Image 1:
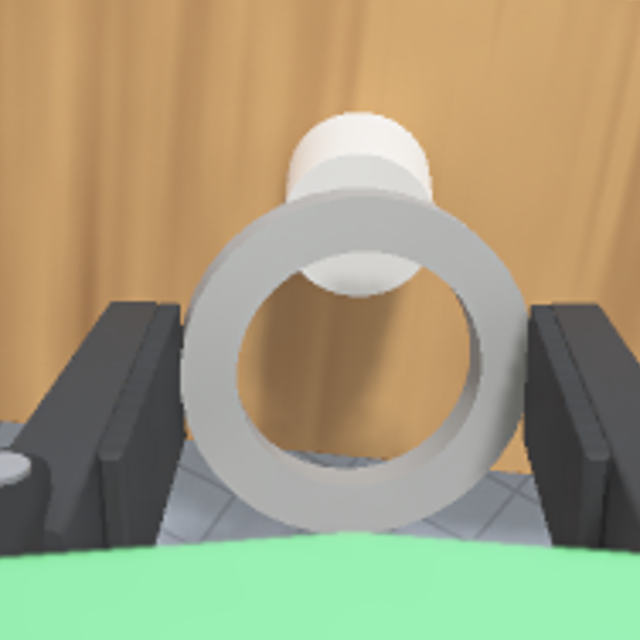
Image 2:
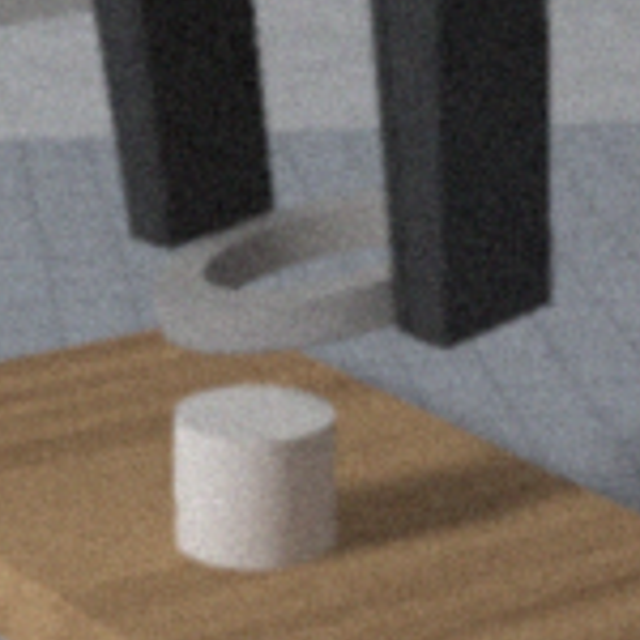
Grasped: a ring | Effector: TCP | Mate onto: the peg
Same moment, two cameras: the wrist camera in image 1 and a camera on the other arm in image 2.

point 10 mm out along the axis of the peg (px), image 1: (359, 262)

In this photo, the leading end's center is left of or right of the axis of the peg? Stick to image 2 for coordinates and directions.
right

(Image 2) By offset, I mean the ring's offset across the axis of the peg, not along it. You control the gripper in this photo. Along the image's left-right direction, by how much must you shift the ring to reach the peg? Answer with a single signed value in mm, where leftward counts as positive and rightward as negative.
+8.3 mm
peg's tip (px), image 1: (358, 226)
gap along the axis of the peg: 11.9 mm
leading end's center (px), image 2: (330, 289)
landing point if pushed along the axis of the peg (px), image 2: (330, 392)

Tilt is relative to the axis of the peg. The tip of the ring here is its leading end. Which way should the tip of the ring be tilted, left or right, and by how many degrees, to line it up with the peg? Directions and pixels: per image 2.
Left, 13.5 degrees
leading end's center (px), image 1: (353, 358)
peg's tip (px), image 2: (254, 412)
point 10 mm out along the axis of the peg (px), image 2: (253, 324)

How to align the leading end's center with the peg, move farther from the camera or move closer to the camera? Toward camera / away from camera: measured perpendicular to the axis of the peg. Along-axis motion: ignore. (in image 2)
closer
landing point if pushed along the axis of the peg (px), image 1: (353, 310)
